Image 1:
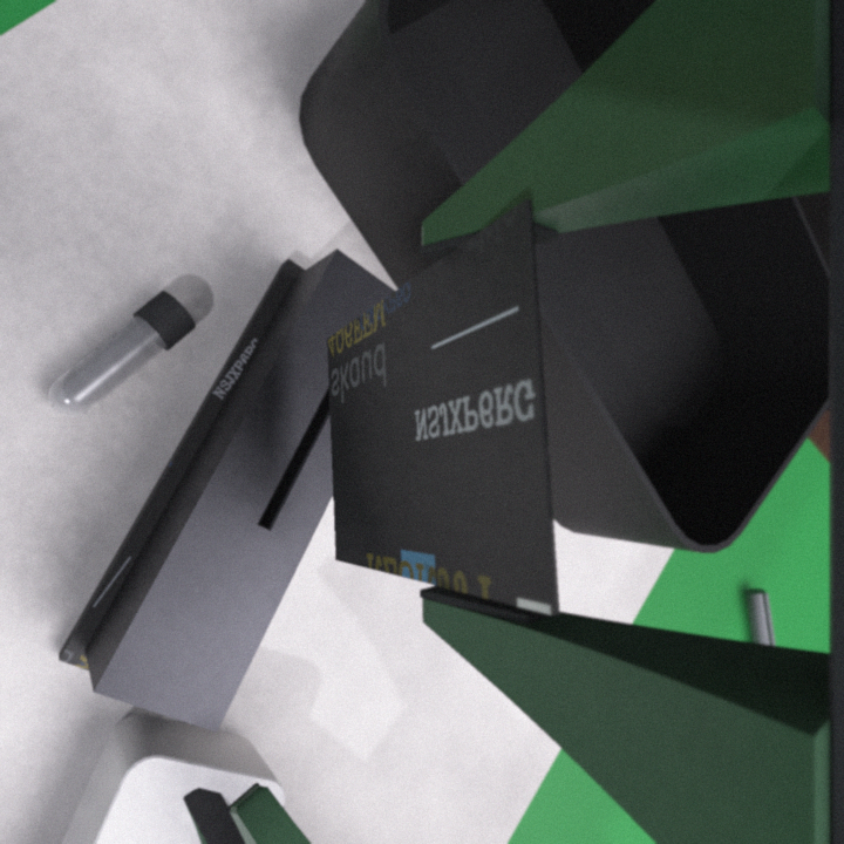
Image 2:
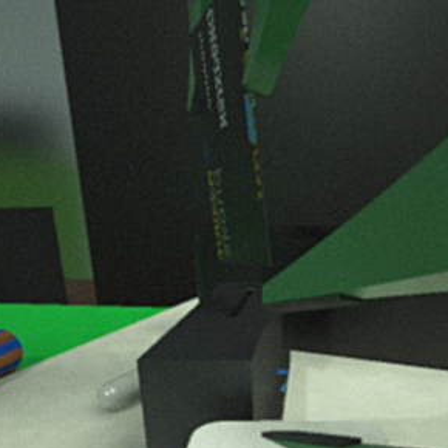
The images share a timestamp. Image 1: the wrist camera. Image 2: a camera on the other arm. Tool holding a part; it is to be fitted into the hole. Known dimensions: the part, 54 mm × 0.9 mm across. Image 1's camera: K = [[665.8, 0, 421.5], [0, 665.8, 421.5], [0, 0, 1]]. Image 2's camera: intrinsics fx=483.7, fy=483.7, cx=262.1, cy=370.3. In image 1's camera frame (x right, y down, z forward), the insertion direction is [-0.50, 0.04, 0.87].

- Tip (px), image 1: (332, 447)
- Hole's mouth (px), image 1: (314, 429)
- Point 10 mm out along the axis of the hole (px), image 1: (328, 428)
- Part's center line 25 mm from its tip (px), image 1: (370, 439)
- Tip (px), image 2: (242, 263)
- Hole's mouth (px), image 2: (242, 301)
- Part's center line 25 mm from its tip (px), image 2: (234, 195)
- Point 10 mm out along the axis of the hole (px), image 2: (241, 276)
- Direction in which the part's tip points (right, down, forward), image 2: [0.11, 0.95, 0.30]
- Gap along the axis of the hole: 0.0157 m
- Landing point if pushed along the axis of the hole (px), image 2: (243, 303)
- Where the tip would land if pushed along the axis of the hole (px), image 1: (310, 448)

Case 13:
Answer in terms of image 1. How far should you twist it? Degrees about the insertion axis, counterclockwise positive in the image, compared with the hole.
-29

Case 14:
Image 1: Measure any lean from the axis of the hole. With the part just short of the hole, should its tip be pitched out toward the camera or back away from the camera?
Out toward the camera

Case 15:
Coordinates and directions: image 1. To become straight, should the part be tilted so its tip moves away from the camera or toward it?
It should be tilted so its tip moves toward the camera.

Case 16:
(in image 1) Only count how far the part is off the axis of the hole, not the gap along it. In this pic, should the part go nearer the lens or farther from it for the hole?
Farther

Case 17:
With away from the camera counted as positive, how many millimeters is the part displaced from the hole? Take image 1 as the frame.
-1.3 mm

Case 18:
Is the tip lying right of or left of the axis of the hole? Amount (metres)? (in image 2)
0.0006 m right
